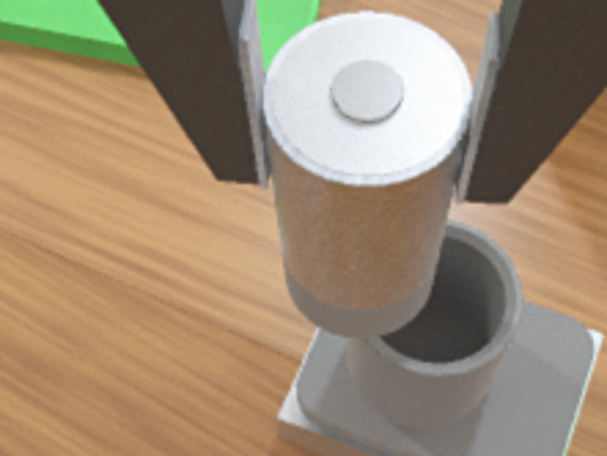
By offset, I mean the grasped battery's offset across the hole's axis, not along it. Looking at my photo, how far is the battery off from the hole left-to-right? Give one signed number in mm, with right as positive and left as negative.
-18.1 mm
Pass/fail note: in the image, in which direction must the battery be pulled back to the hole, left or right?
Right
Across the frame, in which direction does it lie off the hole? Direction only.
left
